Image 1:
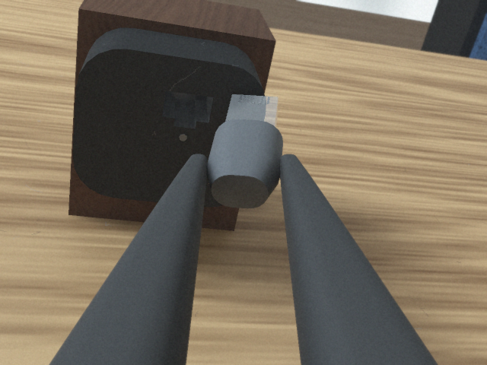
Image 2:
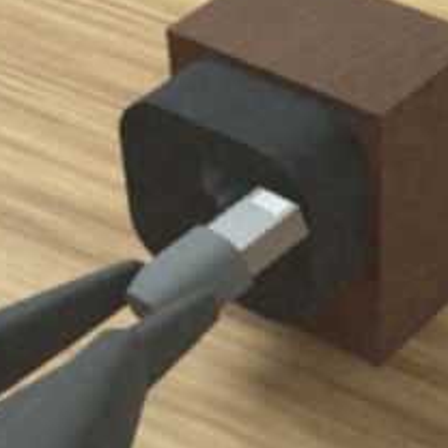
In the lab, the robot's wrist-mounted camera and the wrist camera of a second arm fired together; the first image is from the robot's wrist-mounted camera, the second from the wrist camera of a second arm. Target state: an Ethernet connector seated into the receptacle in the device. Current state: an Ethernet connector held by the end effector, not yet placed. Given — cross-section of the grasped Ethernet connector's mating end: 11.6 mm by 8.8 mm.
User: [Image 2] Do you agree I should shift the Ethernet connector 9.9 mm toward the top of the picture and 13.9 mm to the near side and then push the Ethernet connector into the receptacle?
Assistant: Not yet. That move goes the wrong way. Tilt the Ethernet connector's back end 15.3° to the near side, pivoting on its tip. Turn it 10.8° clockwise, as seen from its back end. Move the Ethernet connector 9.9 mm toward the top of the picture and 13.9 mm to the far side. Then push it straight in.

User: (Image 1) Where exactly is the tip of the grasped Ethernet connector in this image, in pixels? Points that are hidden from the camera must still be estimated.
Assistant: [255, 106]

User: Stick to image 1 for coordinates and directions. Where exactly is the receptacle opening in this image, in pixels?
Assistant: [187, 107]

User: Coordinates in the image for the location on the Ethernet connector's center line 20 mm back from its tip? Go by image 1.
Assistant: [246, 152]

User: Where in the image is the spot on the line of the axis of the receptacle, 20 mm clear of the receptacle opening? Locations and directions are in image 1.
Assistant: [189, 141]

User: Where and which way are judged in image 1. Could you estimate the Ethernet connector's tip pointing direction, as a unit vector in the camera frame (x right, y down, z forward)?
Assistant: [0.11, -0.63, 0.77]

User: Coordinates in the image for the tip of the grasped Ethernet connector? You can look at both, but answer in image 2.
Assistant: [284, 209]

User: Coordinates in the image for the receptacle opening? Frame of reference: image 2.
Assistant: [226, 188]

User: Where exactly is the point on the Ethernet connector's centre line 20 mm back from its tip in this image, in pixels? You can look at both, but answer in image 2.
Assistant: [205, 270]

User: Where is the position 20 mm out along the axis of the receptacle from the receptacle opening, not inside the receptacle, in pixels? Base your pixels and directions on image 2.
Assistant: [158, 239]

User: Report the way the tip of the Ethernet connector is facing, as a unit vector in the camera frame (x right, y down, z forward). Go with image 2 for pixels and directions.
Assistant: [0.70, -0.61, 0.38]

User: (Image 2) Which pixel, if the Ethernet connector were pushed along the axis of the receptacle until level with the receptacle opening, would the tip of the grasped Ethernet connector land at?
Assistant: [293, 202]

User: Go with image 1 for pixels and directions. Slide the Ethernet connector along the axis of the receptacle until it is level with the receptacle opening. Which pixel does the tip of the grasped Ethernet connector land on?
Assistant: [253, 102]

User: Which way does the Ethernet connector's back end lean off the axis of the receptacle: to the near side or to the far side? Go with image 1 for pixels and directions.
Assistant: Far side

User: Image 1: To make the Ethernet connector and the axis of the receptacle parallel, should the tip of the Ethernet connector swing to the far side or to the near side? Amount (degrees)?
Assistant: Far side, 7.1°
